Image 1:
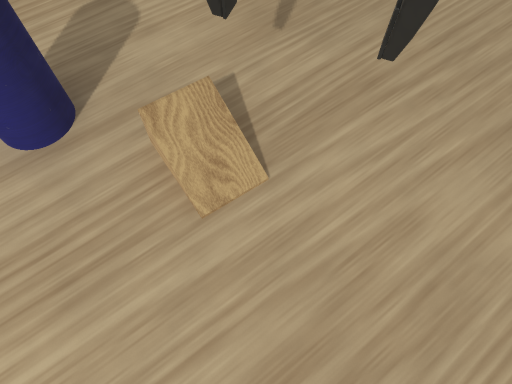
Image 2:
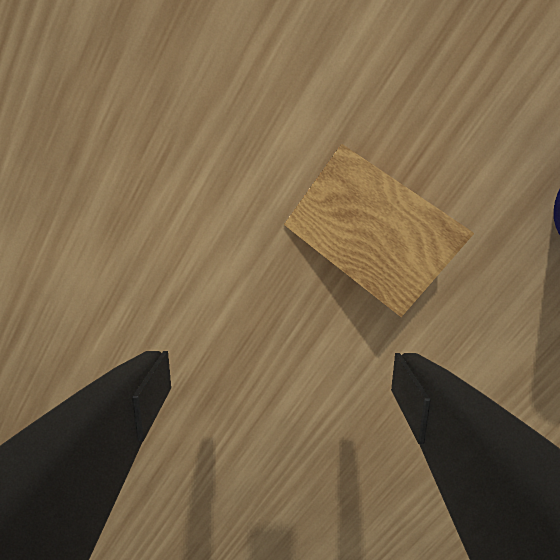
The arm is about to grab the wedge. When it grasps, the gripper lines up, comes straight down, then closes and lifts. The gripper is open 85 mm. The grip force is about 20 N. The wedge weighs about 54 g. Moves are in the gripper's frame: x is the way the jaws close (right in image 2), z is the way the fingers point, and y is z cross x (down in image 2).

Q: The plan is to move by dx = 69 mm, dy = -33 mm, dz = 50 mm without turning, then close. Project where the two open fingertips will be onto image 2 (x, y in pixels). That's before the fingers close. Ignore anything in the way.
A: [335, 258] and [509, 259]

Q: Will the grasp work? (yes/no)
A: no

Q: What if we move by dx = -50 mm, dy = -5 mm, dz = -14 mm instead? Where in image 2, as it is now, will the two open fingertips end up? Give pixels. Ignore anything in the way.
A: [10, 376] and [260, 378]

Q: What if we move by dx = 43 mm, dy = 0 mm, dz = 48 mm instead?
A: [282, 321] and [448, 322]

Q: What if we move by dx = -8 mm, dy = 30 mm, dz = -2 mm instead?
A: [155, 439] and [367, 441]

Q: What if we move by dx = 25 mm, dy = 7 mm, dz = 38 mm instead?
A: [244, 343] and [418, 344]

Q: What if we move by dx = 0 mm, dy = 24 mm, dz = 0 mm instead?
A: [175, 423] and [387, 425]

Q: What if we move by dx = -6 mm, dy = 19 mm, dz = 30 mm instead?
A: [178, 372] and [357, 373]

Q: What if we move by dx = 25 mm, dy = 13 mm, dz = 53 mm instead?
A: [248, 339] and [407, 340]
